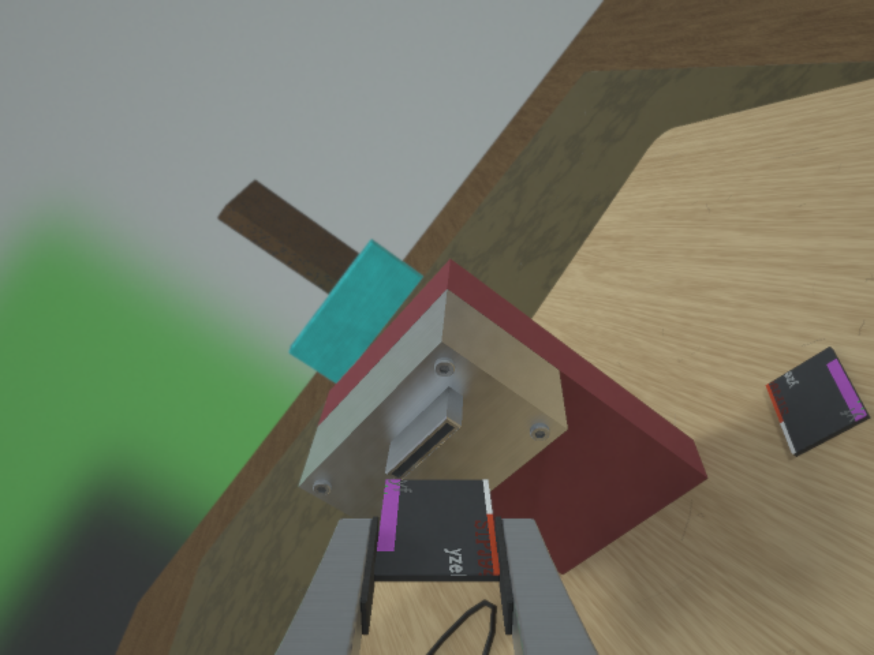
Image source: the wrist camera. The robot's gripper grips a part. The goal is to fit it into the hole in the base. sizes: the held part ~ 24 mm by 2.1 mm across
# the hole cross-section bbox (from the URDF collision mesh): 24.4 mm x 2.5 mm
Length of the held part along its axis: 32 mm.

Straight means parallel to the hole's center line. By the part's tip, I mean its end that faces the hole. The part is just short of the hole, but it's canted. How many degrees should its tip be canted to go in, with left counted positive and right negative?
-3°

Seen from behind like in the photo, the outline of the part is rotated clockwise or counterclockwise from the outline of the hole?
clockwise

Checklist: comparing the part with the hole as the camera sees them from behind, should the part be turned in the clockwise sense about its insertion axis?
No

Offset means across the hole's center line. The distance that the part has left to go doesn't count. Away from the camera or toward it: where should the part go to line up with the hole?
Away from it

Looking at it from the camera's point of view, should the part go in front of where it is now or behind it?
behind

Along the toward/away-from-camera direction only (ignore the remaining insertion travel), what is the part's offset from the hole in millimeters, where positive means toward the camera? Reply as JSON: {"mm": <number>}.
{"mm": 7.8}

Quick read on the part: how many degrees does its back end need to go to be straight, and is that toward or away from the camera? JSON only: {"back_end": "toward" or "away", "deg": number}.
{"back_end": "away", "deg": 12}

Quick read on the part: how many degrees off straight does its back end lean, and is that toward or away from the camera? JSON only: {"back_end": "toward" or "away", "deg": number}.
{"back_end": "toward", "deg": 12}

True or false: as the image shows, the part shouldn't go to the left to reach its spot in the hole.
False
